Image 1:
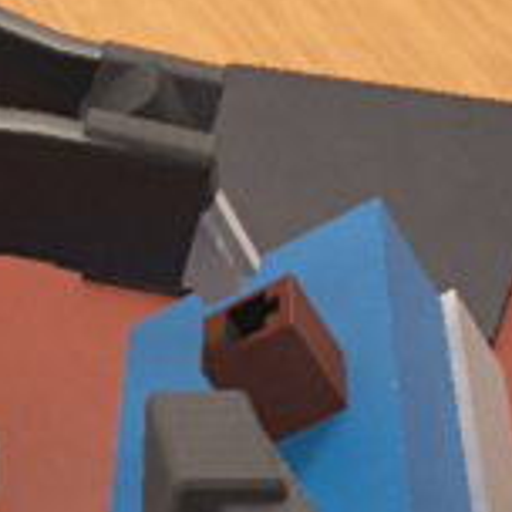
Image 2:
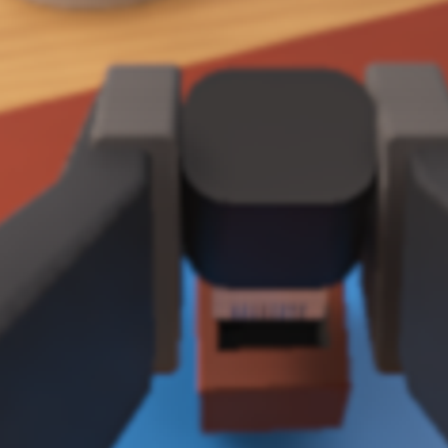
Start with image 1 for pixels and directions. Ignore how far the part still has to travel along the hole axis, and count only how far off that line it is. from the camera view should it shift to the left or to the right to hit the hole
to the left

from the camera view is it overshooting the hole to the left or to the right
to the right

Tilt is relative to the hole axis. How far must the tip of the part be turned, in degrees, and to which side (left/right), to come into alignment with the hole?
3 degrees, right
